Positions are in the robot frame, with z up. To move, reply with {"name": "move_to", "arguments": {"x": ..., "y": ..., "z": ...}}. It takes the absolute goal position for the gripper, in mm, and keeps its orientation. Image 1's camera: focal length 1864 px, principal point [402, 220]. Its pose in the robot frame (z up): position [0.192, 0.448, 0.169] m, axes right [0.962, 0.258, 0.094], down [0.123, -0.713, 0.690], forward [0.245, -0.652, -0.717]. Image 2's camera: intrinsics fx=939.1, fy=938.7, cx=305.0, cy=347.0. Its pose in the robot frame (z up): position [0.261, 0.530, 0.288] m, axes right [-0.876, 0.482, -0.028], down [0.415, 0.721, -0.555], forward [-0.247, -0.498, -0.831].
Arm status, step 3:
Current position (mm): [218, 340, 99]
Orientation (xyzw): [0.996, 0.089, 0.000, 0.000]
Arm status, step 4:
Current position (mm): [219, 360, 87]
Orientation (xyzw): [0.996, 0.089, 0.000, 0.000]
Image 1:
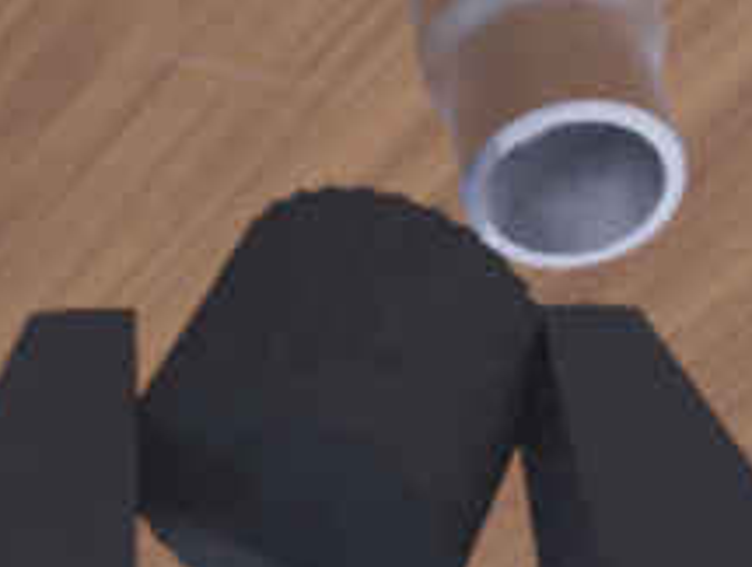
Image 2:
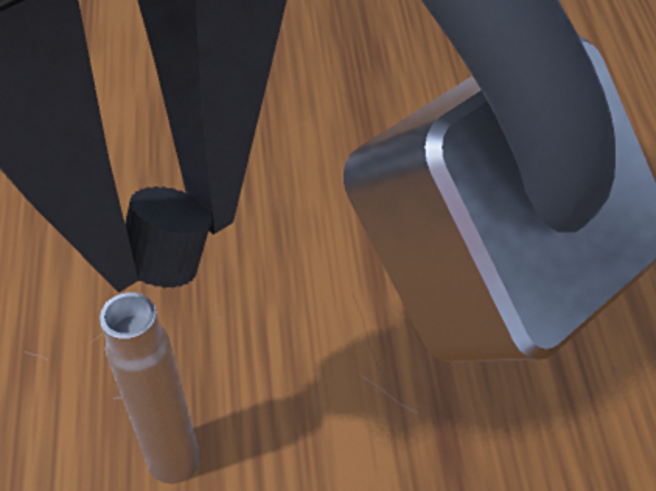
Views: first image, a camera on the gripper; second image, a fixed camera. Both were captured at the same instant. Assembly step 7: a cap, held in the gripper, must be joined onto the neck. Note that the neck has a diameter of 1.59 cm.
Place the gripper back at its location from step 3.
{"name": "move_to", "arguments": {"x": 218, "y": 340, "z": 99}}
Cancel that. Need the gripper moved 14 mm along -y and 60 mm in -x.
{"name": "move_to", "arguments": {"x": 159, "y": 346, "z": 87}}
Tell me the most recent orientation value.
[0.996, 0.089, 0.000, 0.000]
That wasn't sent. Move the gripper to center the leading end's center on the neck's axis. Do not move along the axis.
{"name": "move_to", "arguments": {"x": 232, "y": 365, "z": 87}}
